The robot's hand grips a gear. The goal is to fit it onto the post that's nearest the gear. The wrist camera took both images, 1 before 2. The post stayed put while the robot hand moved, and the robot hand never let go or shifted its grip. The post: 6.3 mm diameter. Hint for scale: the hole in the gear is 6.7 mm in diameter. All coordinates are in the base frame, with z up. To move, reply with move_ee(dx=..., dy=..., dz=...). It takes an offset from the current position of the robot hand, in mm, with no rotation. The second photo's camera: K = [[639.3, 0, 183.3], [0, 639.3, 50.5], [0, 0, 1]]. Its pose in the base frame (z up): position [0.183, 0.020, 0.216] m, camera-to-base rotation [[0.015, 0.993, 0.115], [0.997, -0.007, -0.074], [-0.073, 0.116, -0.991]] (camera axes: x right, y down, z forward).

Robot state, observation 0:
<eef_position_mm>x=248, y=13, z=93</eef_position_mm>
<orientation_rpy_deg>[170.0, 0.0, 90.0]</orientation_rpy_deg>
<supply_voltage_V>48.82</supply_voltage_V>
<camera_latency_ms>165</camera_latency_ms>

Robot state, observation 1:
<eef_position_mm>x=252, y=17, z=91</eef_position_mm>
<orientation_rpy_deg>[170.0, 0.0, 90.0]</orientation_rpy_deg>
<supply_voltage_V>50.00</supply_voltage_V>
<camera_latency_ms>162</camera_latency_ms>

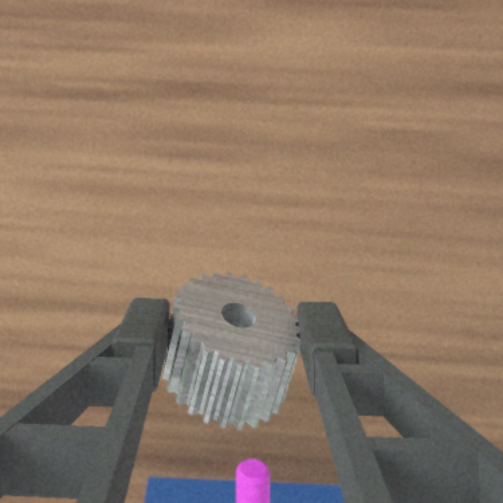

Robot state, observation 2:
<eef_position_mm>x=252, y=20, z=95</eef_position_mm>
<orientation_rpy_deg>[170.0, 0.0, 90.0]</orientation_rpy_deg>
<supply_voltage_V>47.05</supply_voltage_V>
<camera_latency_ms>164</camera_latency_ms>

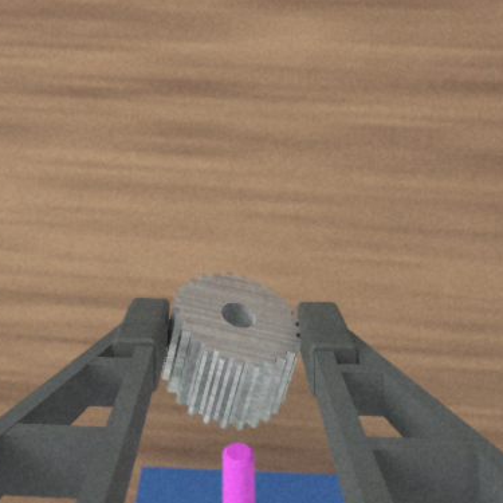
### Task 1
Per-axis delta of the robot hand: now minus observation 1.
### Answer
x=0, y=3, z=4
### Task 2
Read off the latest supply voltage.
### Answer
47.05 V
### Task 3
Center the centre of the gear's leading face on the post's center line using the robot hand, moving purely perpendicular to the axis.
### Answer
move_ee(dx=0, dy=3, dz=1)
